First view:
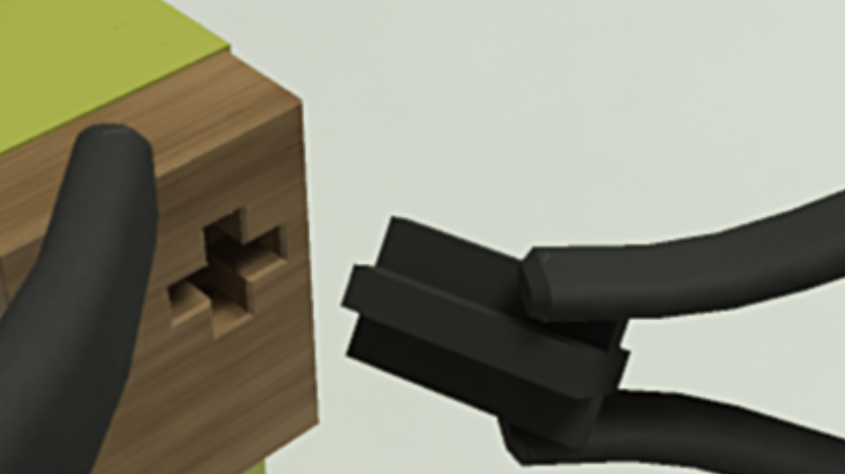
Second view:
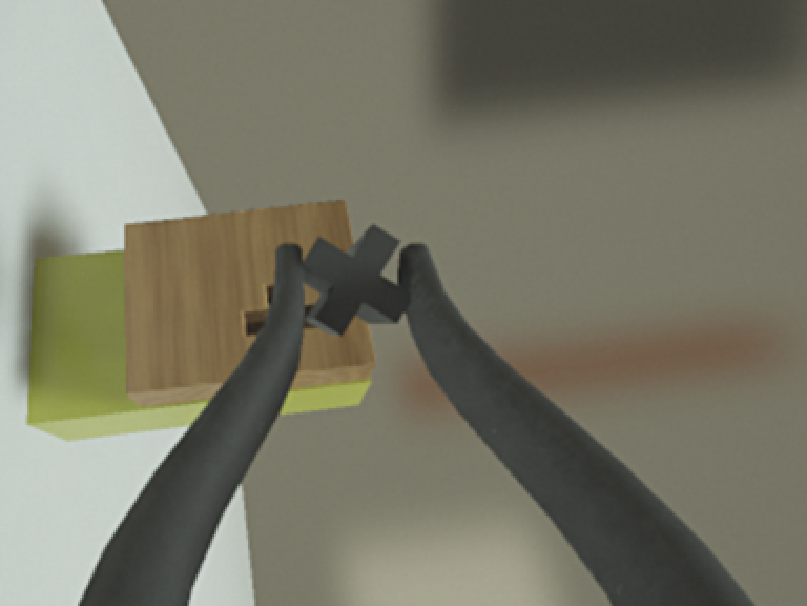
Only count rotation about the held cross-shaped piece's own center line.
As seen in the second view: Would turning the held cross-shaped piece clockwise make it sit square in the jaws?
no
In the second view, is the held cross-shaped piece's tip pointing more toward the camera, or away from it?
away
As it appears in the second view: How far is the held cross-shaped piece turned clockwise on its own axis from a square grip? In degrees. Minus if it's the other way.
32
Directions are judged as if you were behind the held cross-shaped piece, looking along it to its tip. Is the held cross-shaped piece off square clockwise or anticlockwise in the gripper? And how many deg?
clockwise, 32°
